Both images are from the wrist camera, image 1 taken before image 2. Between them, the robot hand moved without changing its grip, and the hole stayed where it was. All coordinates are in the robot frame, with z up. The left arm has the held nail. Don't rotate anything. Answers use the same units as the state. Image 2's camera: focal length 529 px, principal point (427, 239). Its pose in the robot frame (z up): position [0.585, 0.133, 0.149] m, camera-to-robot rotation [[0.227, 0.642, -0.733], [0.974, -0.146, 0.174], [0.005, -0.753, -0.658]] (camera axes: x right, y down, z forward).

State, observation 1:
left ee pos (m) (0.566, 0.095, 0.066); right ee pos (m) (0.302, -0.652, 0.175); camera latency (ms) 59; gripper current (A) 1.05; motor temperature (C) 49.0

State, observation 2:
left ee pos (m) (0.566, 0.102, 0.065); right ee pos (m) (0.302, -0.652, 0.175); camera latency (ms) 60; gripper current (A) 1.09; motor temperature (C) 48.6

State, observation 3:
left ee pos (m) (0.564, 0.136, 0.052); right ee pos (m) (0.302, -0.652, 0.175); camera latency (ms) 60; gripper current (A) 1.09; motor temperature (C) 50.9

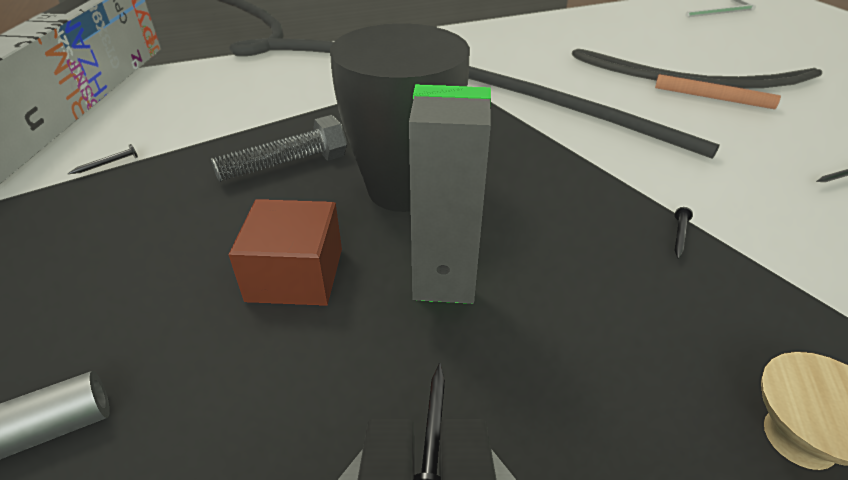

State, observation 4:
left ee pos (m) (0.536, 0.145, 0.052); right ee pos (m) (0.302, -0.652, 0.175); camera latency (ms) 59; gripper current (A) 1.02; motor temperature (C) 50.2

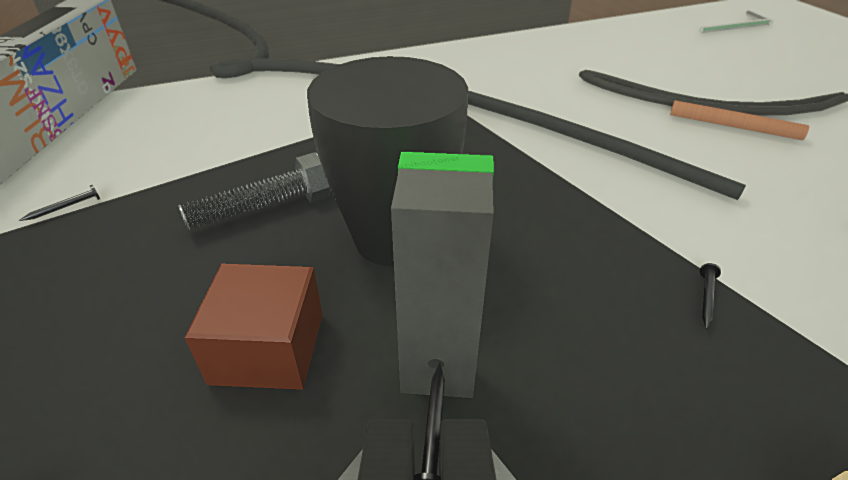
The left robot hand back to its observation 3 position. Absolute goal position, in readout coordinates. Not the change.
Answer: (0.564, 0.136, 0.052)
